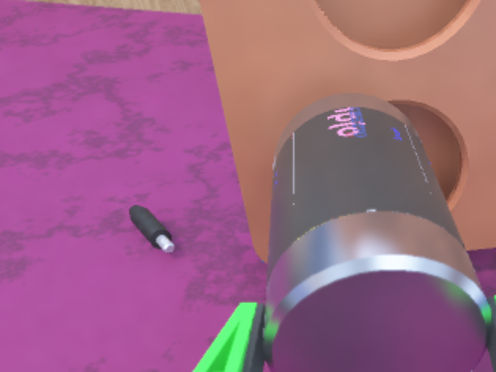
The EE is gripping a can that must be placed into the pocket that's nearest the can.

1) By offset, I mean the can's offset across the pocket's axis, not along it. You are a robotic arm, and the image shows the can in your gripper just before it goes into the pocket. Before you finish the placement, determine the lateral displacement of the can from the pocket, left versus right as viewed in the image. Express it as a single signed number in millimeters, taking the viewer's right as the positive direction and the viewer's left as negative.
-14.5 mm
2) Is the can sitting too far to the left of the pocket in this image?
Yes
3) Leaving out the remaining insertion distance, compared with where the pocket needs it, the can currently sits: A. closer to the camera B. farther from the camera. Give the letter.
A
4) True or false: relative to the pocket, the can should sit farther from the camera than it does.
True
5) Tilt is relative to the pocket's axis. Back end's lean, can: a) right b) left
b
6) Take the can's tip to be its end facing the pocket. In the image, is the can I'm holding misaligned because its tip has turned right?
Yes
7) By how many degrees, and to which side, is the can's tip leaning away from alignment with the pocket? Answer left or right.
2 degrees, right
